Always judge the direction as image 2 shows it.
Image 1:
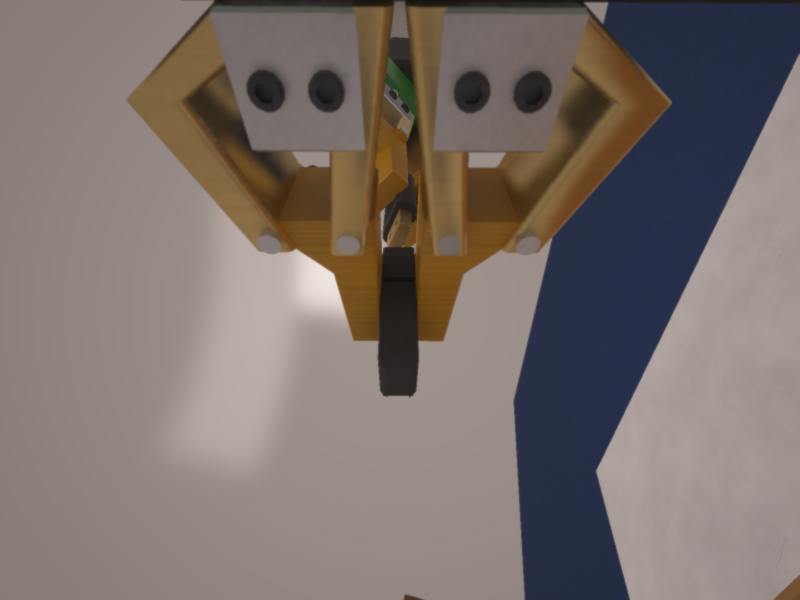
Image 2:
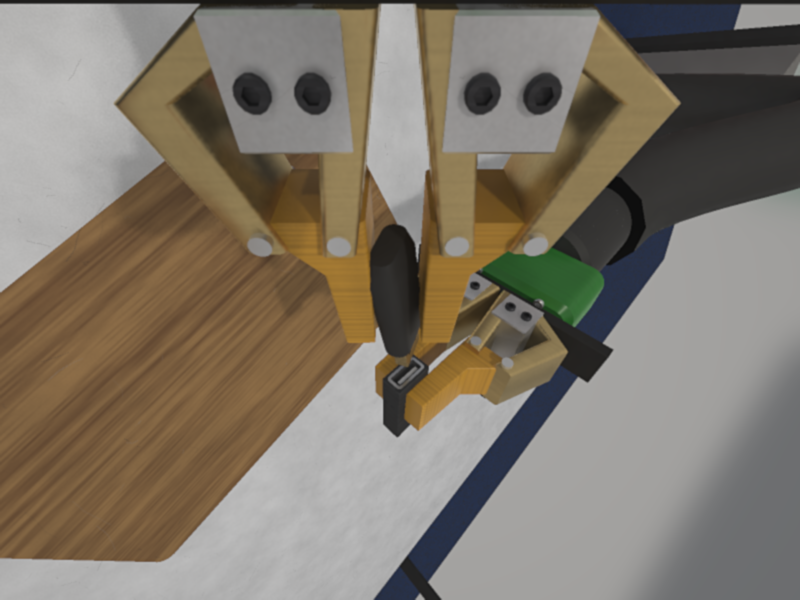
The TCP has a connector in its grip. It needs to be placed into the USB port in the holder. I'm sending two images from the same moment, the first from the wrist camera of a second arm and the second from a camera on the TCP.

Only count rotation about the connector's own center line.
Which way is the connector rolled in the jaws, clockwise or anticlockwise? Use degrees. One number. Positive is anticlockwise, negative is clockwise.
-21
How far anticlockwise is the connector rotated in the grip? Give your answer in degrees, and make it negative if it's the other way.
-21
